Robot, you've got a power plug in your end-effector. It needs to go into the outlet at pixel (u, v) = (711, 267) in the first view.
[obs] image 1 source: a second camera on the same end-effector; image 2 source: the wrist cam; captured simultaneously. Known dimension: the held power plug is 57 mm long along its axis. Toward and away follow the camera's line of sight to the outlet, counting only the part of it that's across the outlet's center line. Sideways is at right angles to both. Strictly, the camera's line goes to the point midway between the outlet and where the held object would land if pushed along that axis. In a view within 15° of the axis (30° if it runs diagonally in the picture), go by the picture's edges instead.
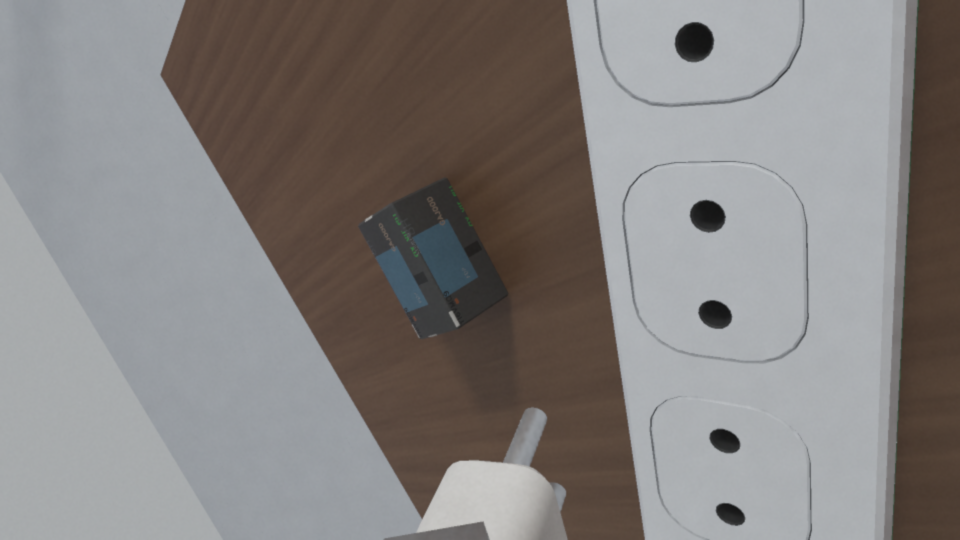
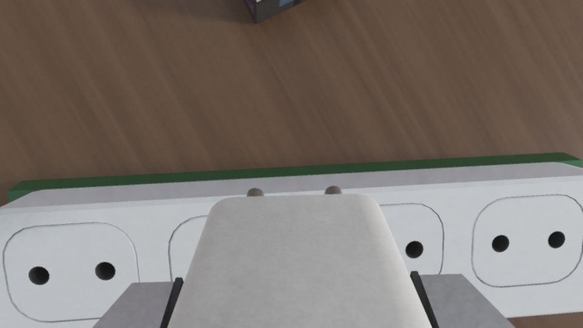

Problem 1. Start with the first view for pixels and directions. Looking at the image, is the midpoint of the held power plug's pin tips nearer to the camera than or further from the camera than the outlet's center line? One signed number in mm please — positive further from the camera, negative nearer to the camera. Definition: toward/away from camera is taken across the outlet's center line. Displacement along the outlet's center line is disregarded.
39.4
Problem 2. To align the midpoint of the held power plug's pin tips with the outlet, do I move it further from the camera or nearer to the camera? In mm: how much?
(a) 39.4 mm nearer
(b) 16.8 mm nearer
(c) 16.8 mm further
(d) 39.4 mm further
a
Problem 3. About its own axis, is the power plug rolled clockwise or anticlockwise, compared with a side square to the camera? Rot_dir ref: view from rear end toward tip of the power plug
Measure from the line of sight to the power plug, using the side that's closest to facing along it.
Anticlockwise
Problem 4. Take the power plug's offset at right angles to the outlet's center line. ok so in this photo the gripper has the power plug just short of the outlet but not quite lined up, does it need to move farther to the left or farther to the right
farther to the right
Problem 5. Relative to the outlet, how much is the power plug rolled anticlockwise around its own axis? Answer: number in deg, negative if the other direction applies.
0
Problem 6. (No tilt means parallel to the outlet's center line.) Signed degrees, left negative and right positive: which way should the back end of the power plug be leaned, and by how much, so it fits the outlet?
-12°
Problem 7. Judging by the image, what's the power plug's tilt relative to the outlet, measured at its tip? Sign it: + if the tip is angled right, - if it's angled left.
-12°
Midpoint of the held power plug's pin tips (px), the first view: [546, 452]
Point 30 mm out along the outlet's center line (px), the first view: [650, 360]
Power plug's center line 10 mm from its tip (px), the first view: [531, 494]
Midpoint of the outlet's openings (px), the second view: [384, 251]
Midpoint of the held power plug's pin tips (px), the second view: [294, 194]
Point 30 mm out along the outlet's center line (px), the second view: [421, 298]
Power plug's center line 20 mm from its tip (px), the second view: [295, 237]
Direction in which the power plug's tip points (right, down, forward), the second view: [-0.01, -0.37, 0.93]
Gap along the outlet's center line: 22.6 mm
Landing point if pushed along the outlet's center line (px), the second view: [287, 175]
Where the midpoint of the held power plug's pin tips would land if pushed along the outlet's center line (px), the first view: [595, 385]
